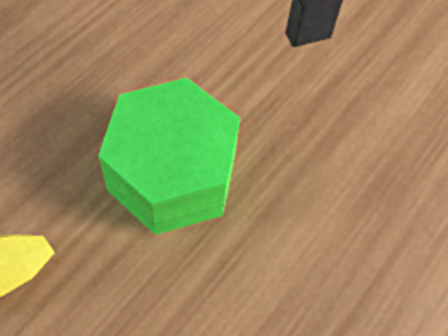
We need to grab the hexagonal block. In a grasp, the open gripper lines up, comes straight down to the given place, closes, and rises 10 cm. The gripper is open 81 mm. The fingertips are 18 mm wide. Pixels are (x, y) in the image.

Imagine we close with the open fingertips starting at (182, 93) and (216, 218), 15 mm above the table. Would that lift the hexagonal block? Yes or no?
Yes
